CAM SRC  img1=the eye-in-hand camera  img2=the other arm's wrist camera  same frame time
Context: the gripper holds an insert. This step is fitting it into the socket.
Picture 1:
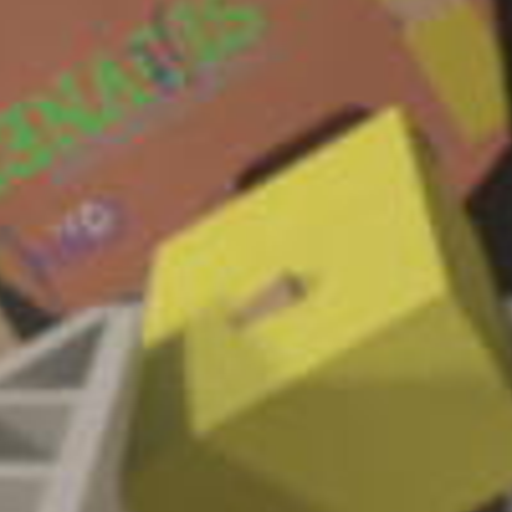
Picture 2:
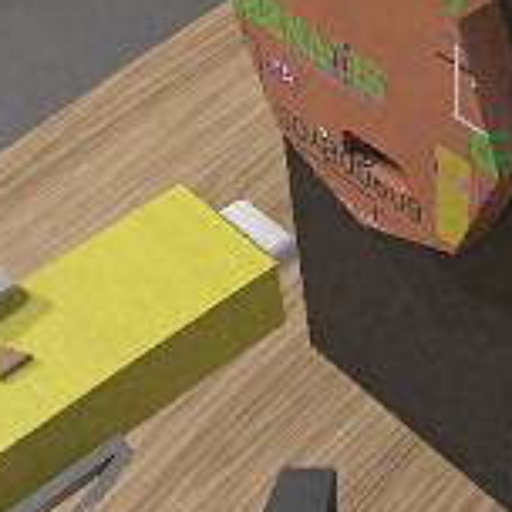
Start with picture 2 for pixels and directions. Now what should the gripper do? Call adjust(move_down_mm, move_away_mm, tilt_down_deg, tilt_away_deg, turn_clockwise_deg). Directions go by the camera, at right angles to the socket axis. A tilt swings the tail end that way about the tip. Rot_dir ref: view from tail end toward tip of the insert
adjust(-0.2, -0.2, 0, 0, 0)

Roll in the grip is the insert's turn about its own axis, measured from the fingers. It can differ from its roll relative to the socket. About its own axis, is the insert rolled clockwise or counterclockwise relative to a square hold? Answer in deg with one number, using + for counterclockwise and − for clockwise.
31

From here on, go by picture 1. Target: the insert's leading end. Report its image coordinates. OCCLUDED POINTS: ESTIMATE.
[314, 218]

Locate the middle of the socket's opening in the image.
[310, 162]

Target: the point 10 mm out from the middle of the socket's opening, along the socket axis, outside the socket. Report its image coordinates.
[311, 184]

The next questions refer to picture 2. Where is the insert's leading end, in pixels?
[268, 228]

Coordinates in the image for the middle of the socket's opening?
[373, 161]

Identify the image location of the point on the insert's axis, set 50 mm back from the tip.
[14, 397]

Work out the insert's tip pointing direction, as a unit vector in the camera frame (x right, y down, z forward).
[0.71, -0.54, 0.45]

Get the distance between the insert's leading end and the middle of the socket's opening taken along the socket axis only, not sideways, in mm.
23.2 mm

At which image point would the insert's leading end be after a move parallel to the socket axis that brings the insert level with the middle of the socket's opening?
[373, 162]

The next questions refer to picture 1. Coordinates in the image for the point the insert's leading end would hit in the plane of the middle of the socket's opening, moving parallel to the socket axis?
[311, 164]

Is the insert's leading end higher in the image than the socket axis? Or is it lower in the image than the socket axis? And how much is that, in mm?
lower, 0.2 mm
